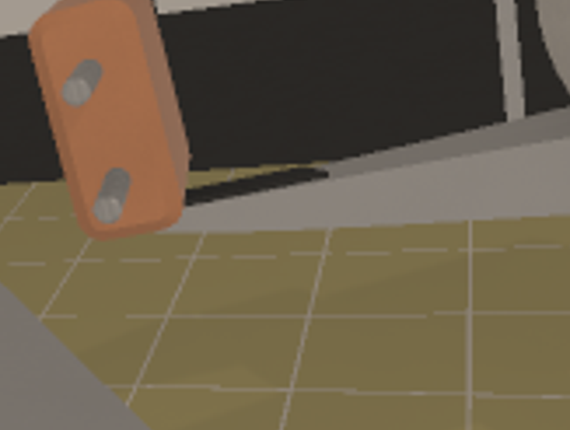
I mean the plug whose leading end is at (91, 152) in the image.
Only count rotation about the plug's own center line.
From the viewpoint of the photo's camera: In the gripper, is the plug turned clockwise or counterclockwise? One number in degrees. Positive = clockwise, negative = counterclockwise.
-7

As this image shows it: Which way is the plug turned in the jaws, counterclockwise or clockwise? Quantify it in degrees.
Counterclockwise, 7 degrees

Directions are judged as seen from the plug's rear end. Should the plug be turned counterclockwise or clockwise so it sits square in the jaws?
Counterclockwise
